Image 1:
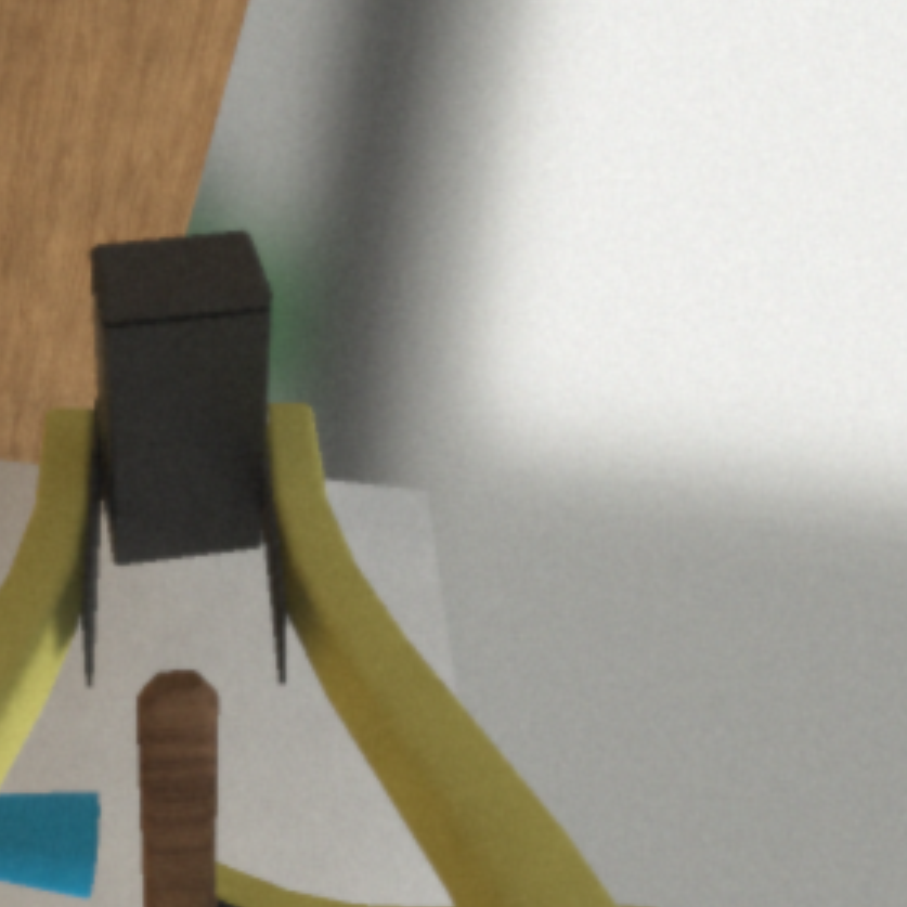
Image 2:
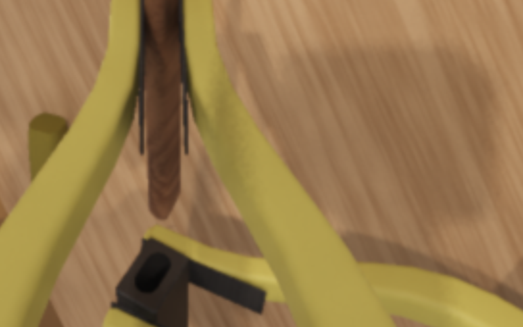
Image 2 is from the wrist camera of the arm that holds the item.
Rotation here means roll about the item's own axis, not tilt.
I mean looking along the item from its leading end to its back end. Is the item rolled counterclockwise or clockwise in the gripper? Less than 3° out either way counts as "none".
counterclockwise
